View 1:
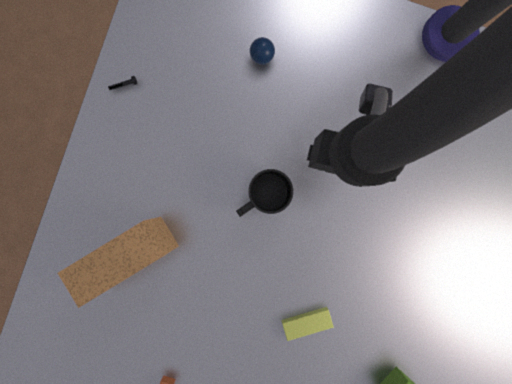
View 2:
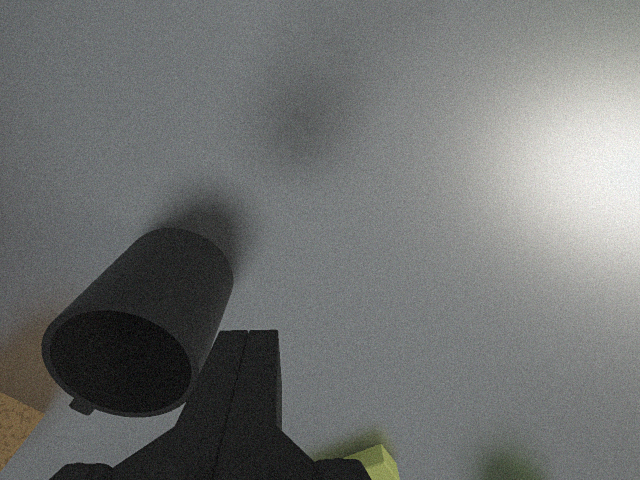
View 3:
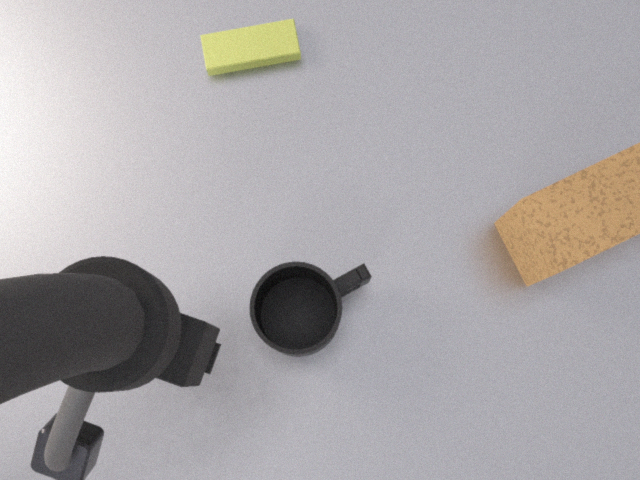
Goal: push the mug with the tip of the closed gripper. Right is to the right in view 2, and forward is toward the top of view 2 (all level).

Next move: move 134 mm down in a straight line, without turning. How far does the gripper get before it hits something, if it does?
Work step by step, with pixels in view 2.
Path of the gripper's tip: (252, 359) to (287, 194)
Height above the table: 127 mm to -7 mm
After 128 mm, a finger hits the table at (287, 213).
Answer: About 128 mm
